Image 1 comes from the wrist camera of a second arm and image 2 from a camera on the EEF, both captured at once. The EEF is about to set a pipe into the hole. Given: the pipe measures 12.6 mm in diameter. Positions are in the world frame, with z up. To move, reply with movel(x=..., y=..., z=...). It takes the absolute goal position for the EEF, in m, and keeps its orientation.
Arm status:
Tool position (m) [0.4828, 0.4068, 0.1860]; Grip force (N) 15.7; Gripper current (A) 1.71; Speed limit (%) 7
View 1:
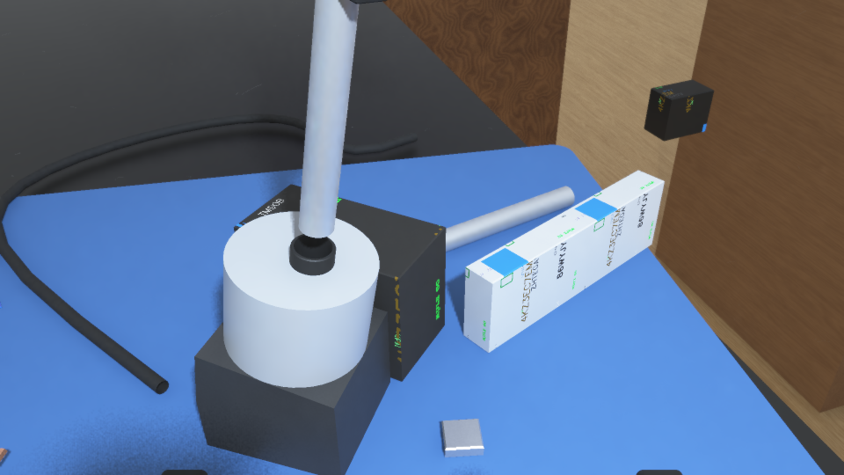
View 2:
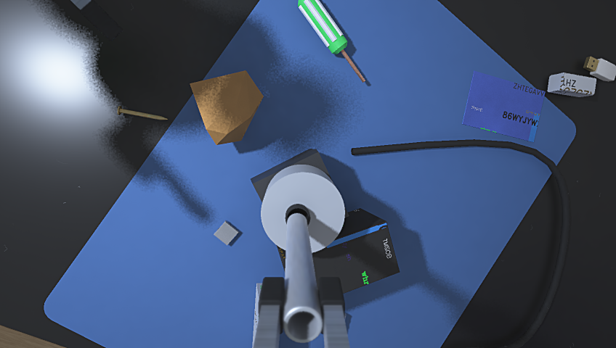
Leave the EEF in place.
movel(x=0.4828, y=0.4068, z=0.1860)
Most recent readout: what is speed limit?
7%
